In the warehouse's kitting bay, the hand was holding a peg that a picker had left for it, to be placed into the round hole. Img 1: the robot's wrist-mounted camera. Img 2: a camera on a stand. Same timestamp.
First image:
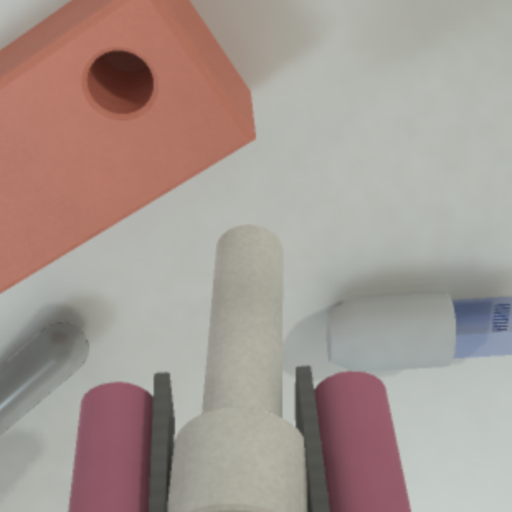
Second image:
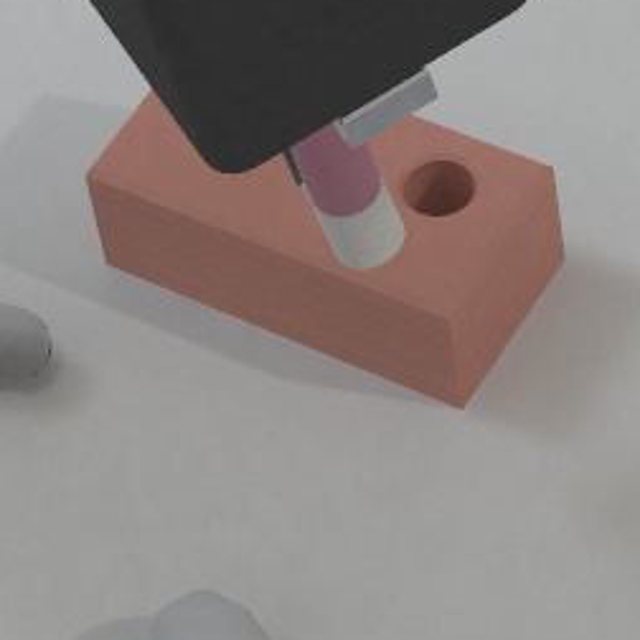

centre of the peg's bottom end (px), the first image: (249, 251)
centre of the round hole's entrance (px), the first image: (120, 84)
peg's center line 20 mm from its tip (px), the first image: (245, 339)
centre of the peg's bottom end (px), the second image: (368, 239)
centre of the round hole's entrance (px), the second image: (438, 184)
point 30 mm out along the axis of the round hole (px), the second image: (418, 54)
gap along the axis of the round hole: 21 mm
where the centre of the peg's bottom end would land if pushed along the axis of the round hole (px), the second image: (384, 330)
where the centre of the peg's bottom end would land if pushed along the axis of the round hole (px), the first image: (244, 190)
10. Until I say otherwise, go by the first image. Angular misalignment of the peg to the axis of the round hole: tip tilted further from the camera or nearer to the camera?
nearer
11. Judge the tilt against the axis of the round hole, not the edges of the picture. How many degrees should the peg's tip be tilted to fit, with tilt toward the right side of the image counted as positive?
-3°
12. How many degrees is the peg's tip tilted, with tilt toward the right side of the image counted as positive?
3°
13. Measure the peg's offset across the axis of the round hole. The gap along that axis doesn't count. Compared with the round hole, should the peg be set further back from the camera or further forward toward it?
Further forward
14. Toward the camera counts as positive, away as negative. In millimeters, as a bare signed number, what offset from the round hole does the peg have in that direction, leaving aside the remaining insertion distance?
-19
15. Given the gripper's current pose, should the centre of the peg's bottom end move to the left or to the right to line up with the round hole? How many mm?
22 mm left
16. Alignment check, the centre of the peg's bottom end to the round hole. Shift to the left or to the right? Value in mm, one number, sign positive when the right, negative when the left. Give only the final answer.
-22
